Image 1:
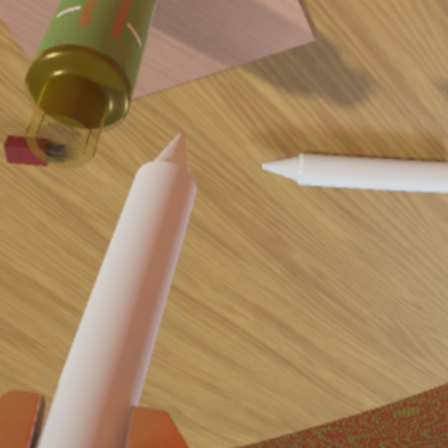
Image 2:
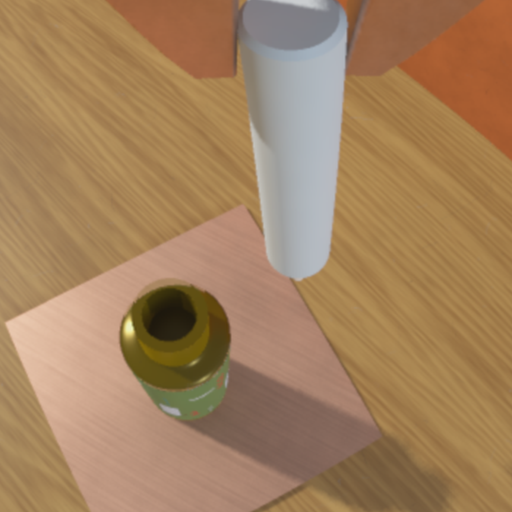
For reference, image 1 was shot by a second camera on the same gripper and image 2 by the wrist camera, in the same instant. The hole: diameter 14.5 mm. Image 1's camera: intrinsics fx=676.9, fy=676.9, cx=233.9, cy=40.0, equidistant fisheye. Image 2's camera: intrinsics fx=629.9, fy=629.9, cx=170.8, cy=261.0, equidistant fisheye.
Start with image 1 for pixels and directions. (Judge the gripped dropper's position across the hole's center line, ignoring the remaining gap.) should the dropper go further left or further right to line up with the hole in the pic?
further left

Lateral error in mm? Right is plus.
31.0 mm

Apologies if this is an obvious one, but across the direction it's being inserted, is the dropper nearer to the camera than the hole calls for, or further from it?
nearer

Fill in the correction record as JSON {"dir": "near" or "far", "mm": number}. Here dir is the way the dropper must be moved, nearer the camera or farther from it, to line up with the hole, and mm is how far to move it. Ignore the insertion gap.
{"dir": "far", "mm": 15.4}

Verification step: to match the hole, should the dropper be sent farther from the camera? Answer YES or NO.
YES

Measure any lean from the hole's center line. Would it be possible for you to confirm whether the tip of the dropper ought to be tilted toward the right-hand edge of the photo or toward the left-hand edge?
It ought to be tilted toward the left-hand edge.

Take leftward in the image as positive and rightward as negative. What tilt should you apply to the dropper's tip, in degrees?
7°

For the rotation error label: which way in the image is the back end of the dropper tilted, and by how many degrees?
Left, 7°
